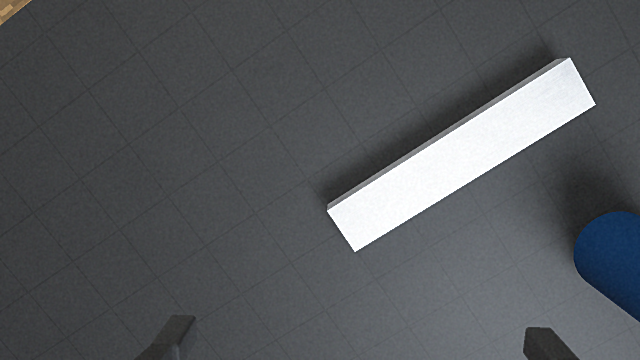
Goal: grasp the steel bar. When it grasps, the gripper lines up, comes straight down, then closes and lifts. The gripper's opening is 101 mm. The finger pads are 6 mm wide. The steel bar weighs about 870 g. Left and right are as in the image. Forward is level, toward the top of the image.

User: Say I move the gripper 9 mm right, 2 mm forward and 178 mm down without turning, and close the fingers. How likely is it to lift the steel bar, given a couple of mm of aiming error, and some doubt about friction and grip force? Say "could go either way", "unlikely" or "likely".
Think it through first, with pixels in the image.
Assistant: Open fingertips: (285, 192) and (429, 196)
Their height above the table: 8 mm
Way in: a finger hits the steel bar at (444, 195).
Answer: unlikely

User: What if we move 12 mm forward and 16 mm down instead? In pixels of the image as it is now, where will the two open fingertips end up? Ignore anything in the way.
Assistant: (208, 273) and (507, 283)

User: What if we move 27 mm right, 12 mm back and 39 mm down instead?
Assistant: (293, 306) and (548, 314)
